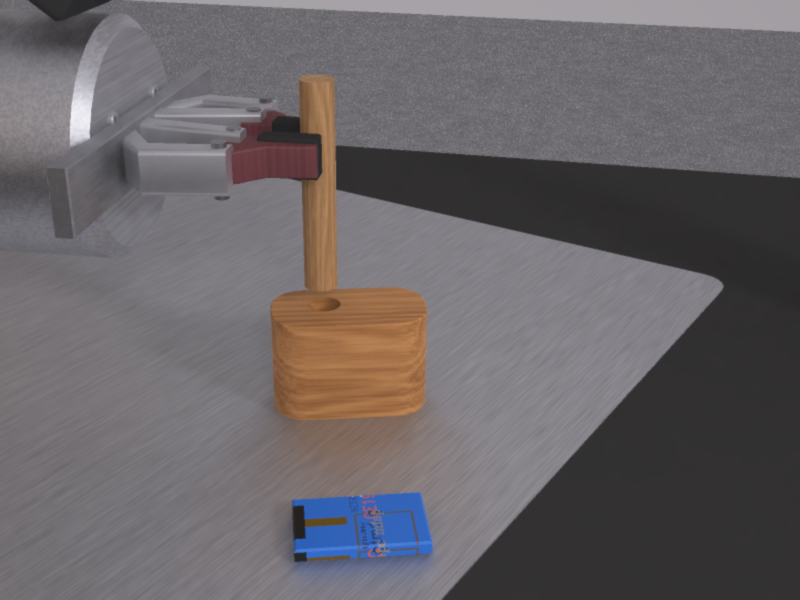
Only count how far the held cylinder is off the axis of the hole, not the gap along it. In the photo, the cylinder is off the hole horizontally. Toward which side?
The left side

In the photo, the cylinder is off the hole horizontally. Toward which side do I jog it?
The right side

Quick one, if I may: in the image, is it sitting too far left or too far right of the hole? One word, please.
left
